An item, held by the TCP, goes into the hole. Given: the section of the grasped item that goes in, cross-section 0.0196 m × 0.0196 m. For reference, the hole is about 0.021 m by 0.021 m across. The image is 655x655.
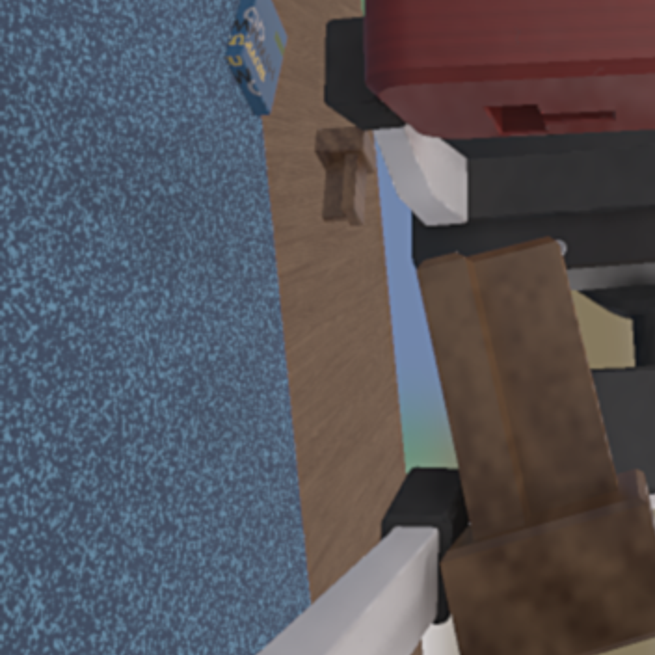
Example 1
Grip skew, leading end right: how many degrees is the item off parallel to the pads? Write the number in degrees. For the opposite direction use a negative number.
-17

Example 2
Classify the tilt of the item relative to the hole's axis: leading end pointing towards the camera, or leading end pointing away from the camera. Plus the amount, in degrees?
away, 3°

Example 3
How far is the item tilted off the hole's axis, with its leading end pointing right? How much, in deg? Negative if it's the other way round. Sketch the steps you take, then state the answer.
Leading end at [493, 251]
50 mm back along its center line: [571, 588]
If it were straight, that would be at [506, 598]
The difference has a component of 66.1 px right
At about 7.09 px/mm, that's 66.1 / 7.09 = 9.3 mm
Its tail end leans asin(9.3 / 50) = 11° that way, so its leading end points left
Final answer: -11

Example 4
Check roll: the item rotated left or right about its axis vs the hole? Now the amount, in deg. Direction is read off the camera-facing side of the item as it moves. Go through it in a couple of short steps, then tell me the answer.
Across its leading end, its midline runs from [437, 266] to [549, 237]
Matched to the hole, that would run from [437, 266] to [549, 237]
So it's rolled about 0°
Final answer: 0°

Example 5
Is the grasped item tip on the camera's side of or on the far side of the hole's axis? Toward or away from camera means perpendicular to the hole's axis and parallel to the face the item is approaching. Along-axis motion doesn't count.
camera's side

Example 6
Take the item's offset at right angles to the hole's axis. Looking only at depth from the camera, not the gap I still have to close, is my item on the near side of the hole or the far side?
It's on the near side.

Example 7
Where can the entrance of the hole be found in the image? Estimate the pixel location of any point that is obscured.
[554, 118]

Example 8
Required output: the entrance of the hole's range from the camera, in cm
15.4 cm

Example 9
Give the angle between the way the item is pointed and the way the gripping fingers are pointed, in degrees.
72°

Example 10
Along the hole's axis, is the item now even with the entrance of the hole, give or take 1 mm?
no

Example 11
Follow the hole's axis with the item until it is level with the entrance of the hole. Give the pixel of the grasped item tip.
[487, 94]

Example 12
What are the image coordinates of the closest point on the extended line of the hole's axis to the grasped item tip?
[560, 257]
